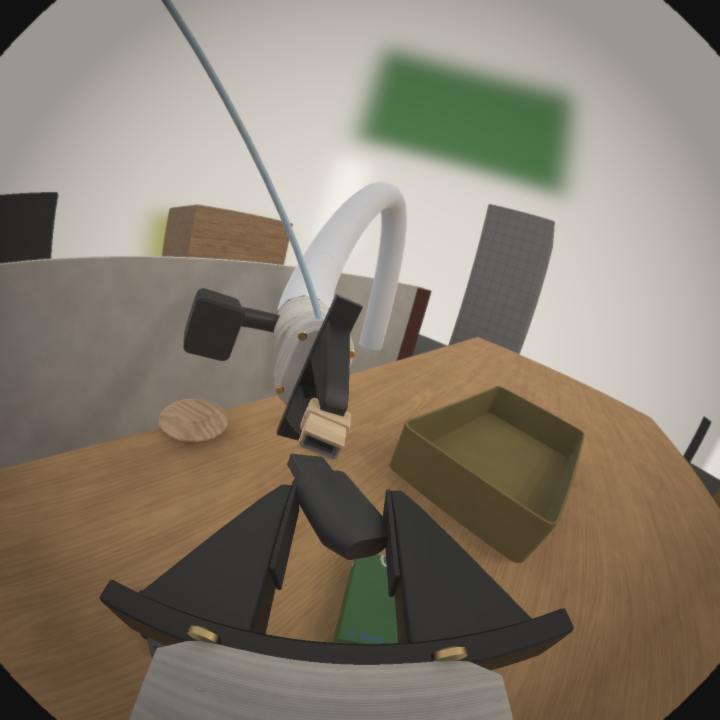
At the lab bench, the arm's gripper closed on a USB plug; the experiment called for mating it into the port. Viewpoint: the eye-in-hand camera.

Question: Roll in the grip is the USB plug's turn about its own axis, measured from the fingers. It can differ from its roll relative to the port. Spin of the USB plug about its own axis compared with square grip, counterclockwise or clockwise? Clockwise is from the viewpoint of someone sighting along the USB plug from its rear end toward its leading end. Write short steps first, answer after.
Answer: Across its leading end, its midline runs from (303, 466) to (307, 454)
Square in the fingers, that would run from (305, 465) to (304, 455)
So it's rolled about 22° clockwise
Answer: Clockwise
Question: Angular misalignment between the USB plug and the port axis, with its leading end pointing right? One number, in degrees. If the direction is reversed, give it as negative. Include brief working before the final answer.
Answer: Leading end at (305, 460)
30 mm back along its center line: (349, 523)
If it were straight, that would be at (286, 530)
The difference has a component of 60.2 px right
At about 4.06 px/mm, that's 60.2 / 4.06 = 14.8 mm
Its rear end leans asin(14.8 / 30) = 30° that way, so its leading end points left
Answer: -30
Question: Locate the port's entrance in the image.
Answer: (320, 446)
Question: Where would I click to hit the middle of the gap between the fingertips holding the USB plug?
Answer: (341, 500)
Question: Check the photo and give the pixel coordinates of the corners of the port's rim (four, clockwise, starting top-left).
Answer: (306, 434), (339, 448), (333, 458), (301, 445)
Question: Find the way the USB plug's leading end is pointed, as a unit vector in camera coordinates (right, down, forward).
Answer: [-0.50, -0.28, 0.82]
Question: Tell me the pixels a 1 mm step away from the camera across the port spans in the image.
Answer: 2.3
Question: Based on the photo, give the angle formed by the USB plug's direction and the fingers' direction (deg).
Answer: 30°
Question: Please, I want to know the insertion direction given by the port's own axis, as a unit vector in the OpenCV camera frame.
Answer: [0.01, -0.30, 0.95]
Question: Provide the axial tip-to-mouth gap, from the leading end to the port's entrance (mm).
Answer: 10.1 mm
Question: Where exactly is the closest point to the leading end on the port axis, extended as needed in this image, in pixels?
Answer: (316, 463)
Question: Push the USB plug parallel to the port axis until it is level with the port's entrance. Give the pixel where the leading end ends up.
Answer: (309, 443)
